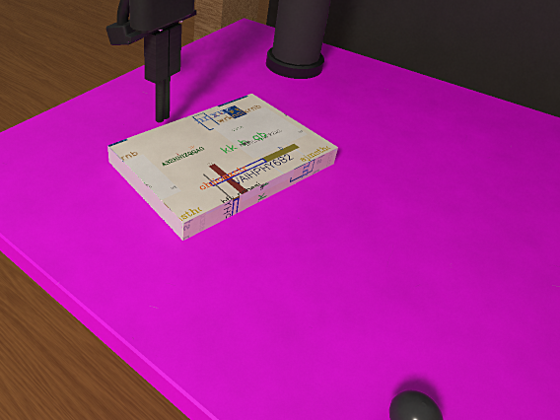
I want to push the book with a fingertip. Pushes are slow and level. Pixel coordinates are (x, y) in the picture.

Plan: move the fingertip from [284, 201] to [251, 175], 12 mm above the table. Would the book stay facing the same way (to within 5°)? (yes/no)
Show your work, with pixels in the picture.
In the picture, it goes mostly left.
The center of mass is at [223, 154].
The push's line passes through the center of mass.
Pushing left, through the center of mass, slides it with almost no turn.
Answer: yes
